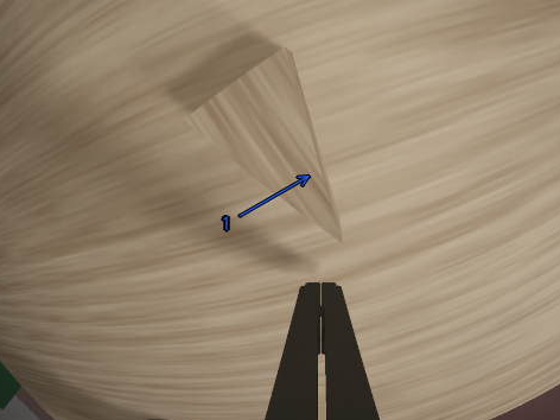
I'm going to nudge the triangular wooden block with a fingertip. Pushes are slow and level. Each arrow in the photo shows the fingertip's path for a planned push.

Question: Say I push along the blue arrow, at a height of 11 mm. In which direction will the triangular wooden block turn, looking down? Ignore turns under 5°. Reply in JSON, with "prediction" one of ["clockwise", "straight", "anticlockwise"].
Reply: {"prediction": "anticlockwise"}

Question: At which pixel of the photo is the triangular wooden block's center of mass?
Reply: (274, 133)

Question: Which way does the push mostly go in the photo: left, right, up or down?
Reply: right

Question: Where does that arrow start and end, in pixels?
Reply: From (239, 215) to (308, 176)
